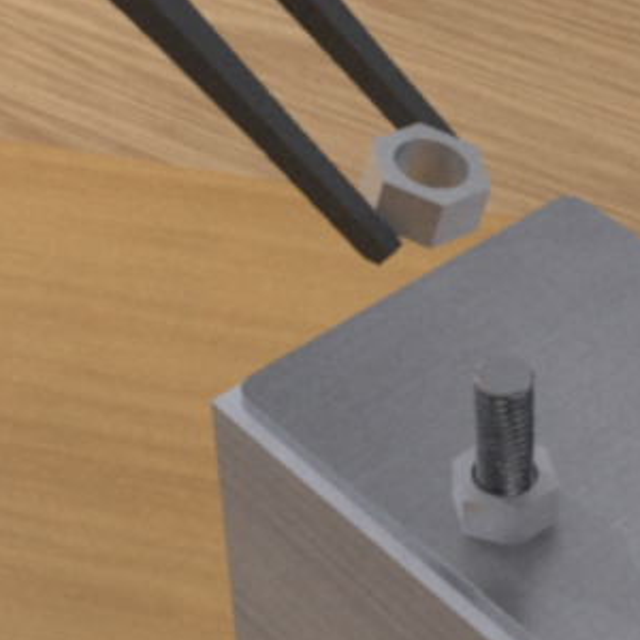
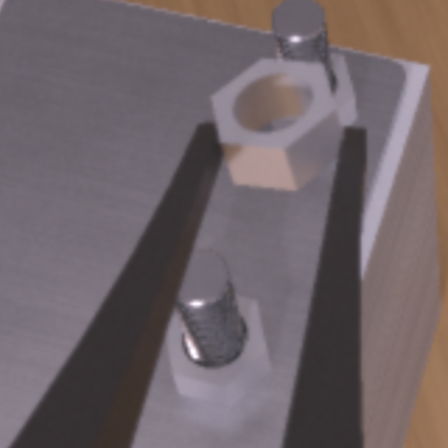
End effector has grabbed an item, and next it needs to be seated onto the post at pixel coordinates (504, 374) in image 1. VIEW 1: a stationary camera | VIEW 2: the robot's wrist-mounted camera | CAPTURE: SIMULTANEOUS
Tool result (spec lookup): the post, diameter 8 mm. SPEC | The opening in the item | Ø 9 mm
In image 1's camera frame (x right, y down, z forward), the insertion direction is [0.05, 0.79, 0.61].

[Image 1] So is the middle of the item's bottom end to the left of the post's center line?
Yes

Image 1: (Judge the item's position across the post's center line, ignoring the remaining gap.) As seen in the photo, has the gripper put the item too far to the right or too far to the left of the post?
It has put it too far to the left.

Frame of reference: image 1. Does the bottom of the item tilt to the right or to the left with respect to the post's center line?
Left

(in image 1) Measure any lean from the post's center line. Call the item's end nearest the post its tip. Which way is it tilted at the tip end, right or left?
left

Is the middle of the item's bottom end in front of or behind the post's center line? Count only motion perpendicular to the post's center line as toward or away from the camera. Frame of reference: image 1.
In front

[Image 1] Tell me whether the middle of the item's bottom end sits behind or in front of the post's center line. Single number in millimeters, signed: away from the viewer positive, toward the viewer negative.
-11
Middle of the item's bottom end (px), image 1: (417, 208)
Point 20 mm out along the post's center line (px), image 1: (503, 255)
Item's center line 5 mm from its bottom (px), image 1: (427, 175)
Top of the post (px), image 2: (198, 276)
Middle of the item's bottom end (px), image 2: (285, 145)
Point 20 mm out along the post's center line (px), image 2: (178, 198)
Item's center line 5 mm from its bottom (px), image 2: (276, 114)
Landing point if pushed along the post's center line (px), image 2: (310, 293)
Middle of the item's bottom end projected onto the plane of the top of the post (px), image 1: (424, 432)
